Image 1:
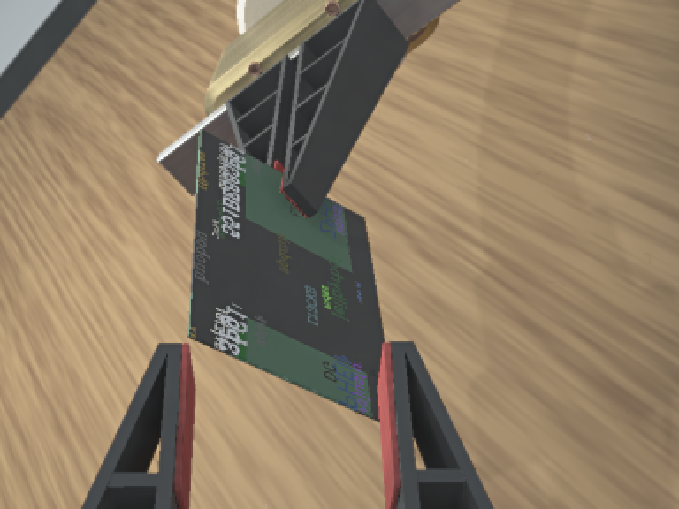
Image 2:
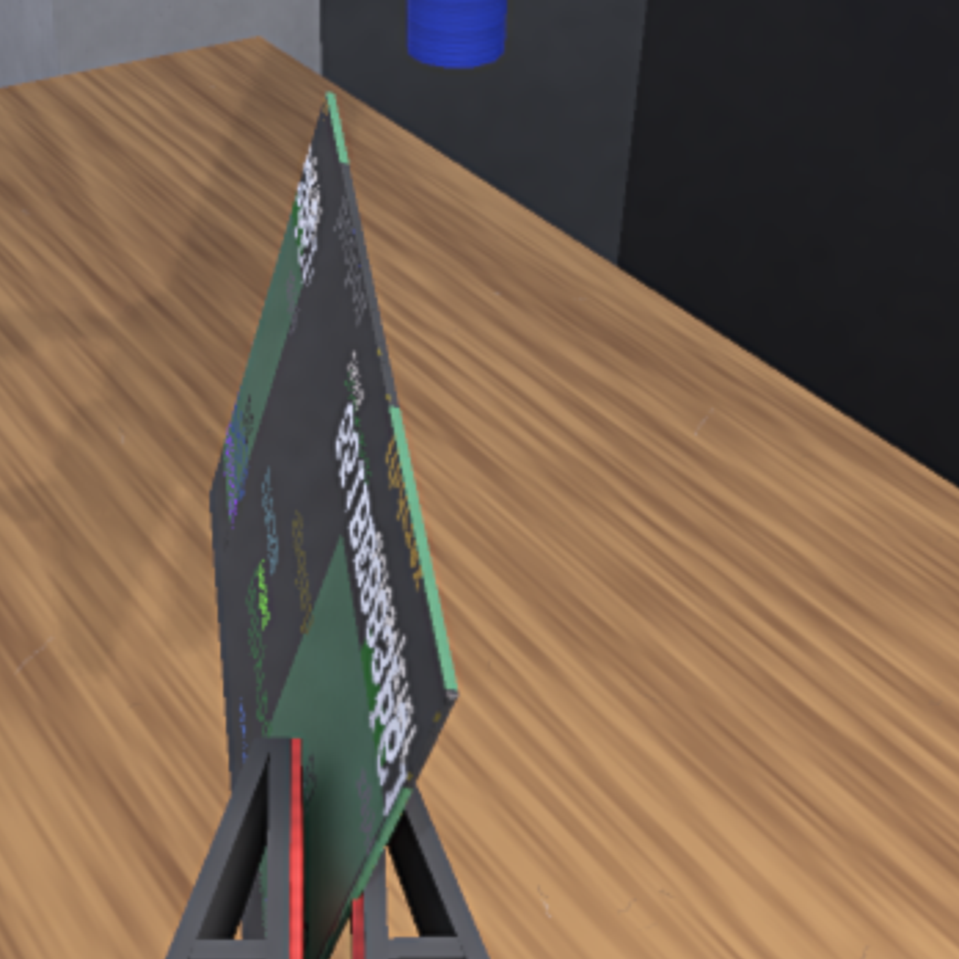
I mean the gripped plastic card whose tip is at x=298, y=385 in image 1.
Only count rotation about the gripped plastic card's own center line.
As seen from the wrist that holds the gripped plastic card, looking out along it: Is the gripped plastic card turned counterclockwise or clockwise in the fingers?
clockwise
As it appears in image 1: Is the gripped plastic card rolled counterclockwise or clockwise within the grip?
counterclockwise
